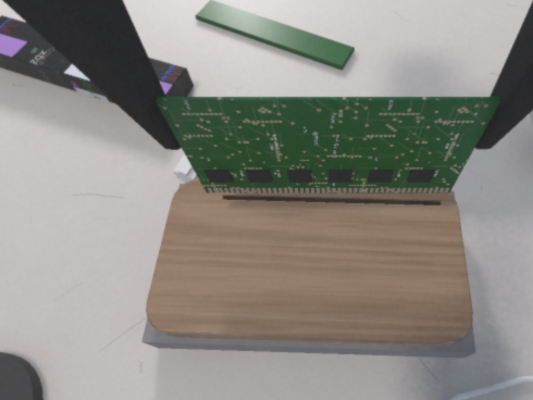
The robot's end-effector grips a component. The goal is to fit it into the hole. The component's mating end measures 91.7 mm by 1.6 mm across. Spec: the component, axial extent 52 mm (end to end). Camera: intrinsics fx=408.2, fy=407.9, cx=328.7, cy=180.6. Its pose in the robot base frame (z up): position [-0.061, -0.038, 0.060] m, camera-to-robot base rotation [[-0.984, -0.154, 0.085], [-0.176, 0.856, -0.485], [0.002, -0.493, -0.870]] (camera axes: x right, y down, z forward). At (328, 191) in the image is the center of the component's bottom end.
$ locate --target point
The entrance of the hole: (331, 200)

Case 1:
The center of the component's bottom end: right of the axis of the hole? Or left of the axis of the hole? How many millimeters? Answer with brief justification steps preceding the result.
Leading end at (328, 191), hole at (331, 200)
Gap along the axis ≈ 17.5 mm
Pushed straight in, it lands at (328, 211)
Its miss has a component of 3.4 px left
Scale that way ≈ 2.39 px/mm
Offset = 3.4 / 2.39 = 1.4 mm
=> Left, 1.4 mm
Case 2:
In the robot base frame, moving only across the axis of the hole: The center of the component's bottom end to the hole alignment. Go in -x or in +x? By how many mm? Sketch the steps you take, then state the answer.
Move right ≈ 1.4 mm, along [-0.99, -0.17, 0.00]
Move away from the camera ≈ 5.1 mm, along [0.17, -0.99, 0.00]
x: 1.4 × -0.99 + 5.1 × 0.17 = -0.5 mm
=> -x, 0.5 mm
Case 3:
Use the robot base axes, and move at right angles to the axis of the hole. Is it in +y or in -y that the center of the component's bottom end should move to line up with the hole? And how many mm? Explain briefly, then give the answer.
Move right ≈ 1.4 mm, along [-0.99, -0.17, 0.00]
Move away from the camera ≈ 5.1 mm, along [0.17, -0.99, 0.00]
y: 1.4 × -0.17 + 5.1 × -0.99 = -5.3 mm
=> -y, 5.3 mm
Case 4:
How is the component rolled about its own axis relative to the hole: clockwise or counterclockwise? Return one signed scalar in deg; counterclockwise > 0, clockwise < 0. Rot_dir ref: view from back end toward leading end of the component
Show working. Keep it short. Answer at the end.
Across its leading end, its midline runs from (212, 191) to (443, 191)
Matched to the hole, that would run from (213, 188) to (443, 194)
So it's rolled about 2° counterclockwise
=> +2
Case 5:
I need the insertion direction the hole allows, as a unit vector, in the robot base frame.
[0.00, 0.00, -1.00]
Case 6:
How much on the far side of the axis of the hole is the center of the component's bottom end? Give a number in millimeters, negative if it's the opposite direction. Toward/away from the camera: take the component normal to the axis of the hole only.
-5.1
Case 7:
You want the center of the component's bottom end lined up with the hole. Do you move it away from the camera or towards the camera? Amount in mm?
Away, 5.1 mm
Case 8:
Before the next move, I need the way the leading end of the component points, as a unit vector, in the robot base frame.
[0.00, 0.00, -1.00]
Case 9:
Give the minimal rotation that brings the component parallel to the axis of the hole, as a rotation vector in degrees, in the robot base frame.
[0, 0, 0]
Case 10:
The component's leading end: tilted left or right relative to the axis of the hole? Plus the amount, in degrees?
0°
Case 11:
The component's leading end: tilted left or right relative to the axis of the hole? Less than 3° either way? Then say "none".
none
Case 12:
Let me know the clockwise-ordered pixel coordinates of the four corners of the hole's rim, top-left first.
(228, 195), (436, 201), (436, 205), (227, 199)
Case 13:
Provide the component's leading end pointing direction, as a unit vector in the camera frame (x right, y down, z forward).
[0.00, 0.49, 0.87]
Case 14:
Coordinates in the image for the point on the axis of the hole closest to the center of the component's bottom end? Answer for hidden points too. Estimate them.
(332, 179)
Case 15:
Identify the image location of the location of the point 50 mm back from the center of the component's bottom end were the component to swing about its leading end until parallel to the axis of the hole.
(328, 104)
